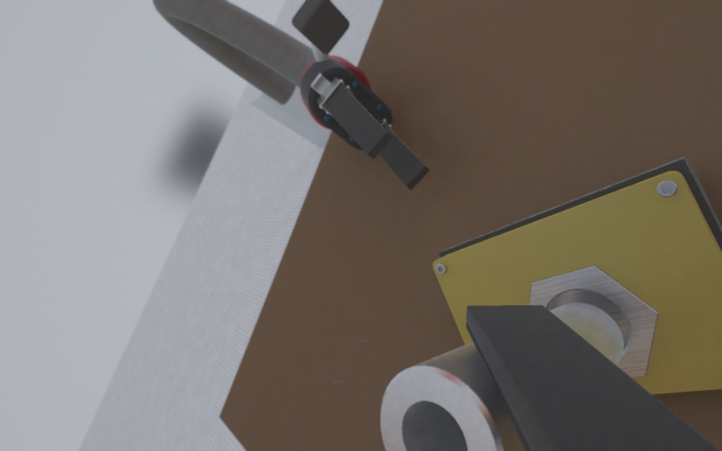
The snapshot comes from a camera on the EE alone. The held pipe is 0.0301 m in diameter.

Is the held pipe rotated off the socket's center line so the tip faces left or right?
Right
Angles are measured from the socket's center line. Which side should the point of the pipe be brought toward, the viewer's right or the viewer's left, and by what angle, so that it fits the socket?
The viewer's left, 7°
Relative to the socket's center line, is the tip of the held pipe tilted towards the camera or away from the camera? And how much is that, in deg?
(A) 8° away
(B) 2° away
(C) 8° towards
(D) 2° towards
A
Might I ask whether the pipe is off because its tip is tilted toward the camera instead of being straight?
No
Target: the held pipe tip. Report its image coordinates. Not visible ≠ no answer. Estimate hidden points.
(581, 338)
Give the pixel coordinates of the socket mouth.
(584, 326)
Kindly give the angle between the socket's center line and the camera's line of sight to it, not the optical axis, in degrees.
24°
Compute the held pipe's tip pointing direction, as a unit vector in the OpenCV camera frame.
[0.67, 0.02, 0.74]
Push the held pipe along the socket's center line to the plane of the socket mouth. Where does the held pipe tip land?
(588, 326)
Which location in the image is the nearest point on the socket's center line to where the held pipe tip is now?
(577, 338)
